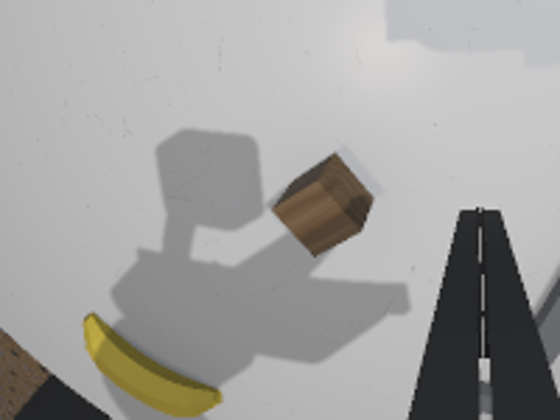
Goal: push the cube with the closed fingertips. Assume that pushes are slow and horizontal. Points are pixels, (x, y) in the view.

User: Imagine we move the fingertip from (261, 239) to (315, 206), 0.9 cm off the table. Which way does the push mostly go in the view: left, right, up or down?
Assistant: right

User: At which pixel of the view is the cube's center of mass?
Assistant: (324, 204)

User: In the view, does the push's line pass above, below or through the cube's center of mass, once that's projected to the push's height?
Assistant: Through it

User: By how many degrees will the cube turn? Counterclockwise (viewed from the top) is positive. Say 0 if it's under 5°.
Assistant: 0
